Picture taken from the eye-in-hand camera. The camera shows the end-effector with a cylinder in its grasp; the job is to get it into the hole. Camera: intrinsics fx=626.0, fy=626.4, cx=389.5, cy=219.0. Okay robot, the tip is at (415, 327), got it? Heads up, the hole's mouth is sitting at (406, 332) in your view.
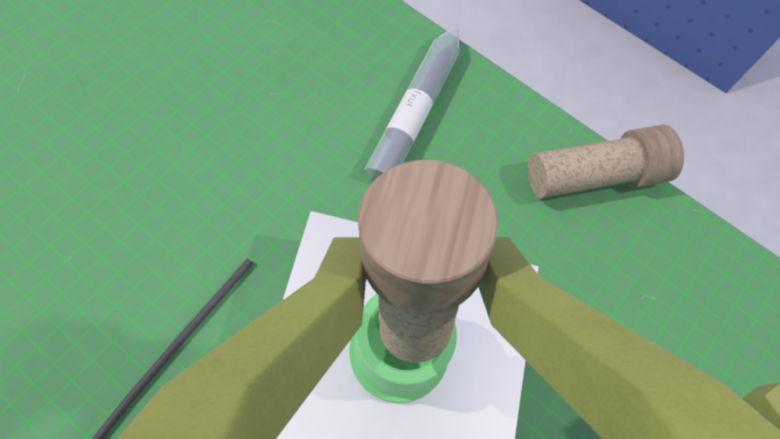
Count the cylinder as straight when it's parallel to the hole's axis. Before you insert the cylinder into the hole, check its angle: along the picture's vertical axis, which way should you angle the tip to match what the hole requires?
Up

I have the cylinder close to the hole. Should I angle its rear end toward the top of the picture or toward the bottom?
Bottom

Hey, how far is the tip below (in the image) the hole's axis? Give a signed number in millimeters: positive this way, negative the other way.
4.4

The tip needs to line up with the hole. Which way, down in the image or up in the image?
up

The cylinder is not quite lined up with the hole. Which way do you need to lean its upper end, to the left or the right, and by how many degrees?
To the right, 4°

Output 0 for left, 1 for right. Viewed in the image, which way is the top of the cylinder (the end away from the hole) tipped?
0
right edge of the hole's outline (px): (443, 333)
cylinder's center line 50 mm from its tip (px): (422, 265)
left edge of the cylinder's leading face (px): (379, 327)
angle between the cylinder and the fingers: 46°
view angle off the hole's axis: 15°

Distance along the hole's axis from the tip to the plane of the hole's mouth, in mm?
Unclear when looking along the axis: roughly 10 to 35 mm. A look from the side would help.
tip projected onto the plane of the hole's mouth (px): (407, 344)
